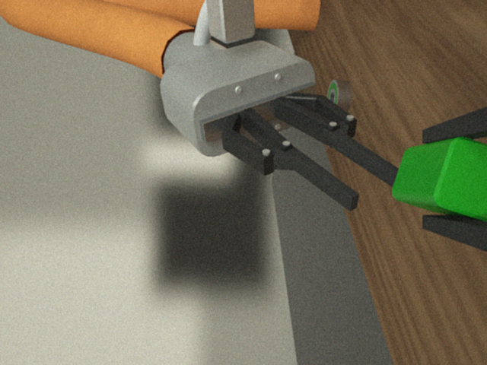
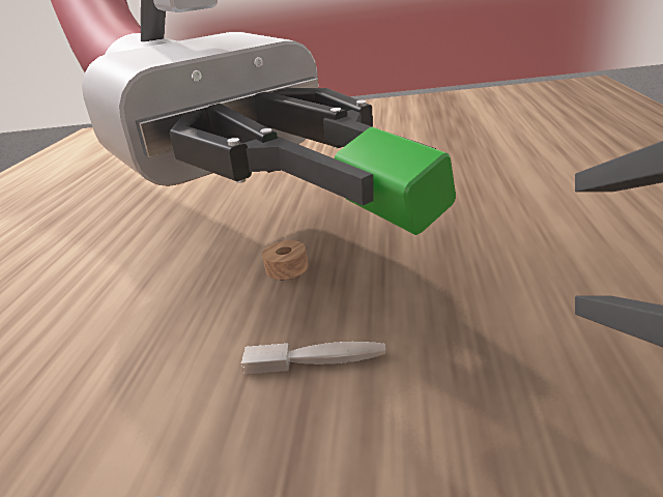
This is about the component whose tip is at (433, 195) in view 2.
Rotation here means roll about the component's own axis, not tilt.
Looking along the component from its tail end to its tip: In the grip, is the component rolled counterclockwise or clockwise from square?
Clockwise
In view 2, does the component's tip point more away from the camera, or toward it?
Toward
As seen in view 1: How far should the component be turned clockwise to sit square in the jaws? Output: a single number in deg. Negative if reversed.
-18
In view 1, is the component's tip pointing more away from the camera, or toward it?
Away
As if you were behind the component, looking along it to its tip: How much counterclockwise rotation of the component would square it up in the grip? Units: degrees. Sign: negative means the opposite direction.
18
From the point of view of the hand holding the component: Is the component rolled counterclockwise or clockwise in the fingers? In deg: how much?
Clockwise, 18°
